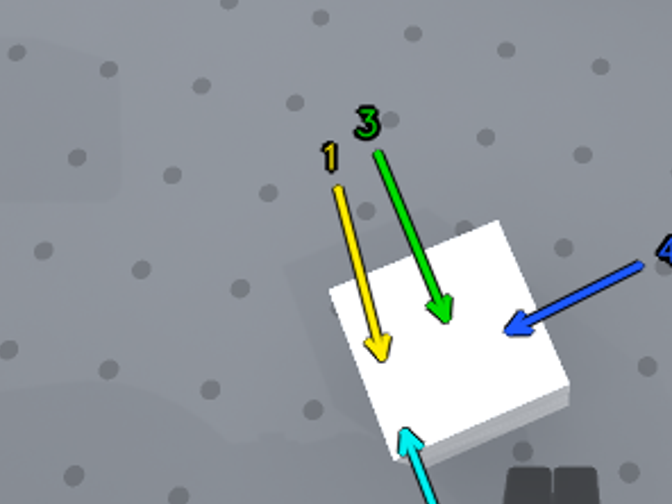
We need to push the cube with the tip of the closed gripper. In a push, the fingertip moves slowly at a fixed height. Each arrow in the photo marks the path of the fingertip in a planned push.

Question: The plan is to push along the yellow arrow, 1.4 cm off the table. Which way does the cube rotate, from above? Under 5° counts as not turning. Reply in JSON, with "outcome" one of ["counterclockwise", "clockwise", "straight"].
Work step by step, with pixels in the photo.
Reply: The push goes from [337, 188] to [382, 357].
In the photo, it goes mostly down.
The center of mass is at [458, 352].
The push's line passes left of the center of mass.
Pushing down, left of the center of mass, turns it counterclockwise.
Answer: {"outcome": "counterclockwise"}
